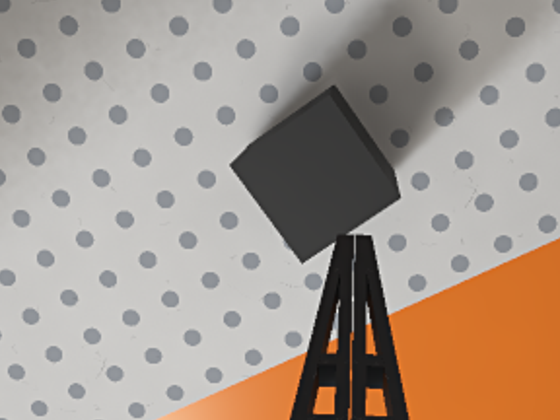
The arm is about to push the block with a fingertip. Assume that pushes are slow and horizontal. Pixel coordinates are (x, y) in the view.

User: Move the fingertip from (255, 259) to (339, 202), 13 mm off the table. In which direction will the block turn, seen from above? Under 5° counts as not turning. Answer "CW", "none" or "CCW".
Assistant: CCW
